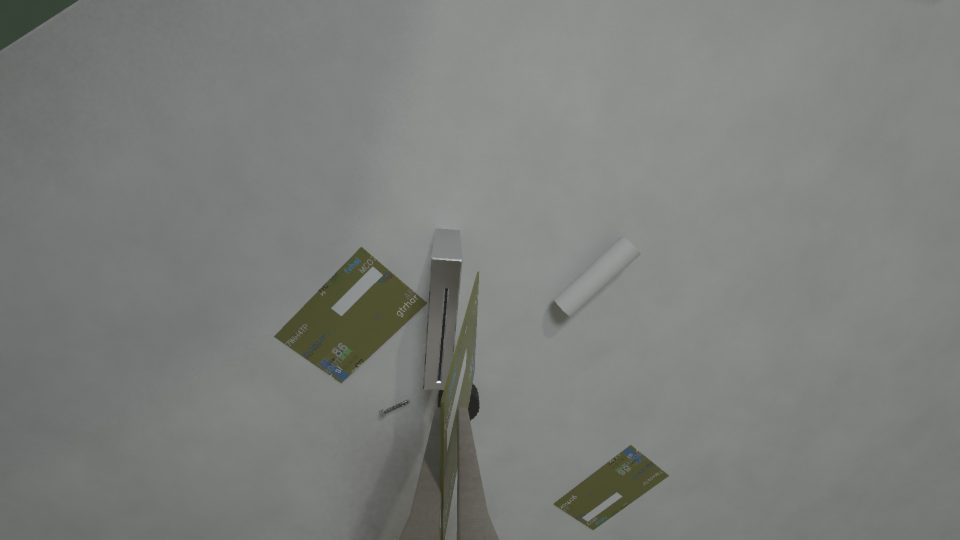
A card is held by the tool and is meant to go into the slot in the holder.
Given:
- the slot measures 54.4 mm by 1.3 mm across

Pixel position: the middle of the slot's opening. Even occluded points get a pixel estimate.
(442, 338)
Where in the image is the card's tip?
(475, 324)
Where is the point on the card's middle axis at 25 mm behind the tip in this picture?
(469, 353)
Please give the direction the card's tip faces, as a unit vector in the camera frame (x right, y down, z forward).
[0.09, -0.36, 0.93]
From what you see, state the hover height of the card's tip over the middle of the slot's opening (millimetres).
8.9
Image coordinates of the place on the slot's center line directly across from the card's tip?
(442, 347)
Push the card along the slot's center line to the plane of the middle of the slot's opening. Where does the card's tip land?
(474, 315)
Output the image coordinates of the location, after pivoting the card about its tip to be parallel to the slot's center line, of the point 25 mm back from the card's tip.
(479, 353)
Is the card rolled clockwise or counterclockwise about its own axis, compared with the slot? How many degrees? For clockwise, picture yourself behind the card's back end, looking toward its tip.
4 degrees counterclockwise
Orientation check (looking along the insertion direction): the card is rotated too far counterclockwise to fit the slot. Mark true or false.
True
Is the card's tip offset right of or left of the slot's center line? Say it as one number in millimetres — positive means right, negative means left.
16.7
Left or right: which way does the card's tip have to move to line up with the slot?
Left
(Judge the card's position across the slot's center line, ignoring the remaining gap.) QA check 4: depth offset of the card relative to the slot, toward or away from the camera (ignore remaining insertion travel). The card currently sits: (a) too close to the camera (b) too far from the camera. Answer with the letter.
a
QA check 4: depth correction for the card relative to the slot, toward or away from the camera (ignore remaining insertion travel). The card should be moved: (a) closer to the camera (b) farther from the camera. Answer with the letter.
b
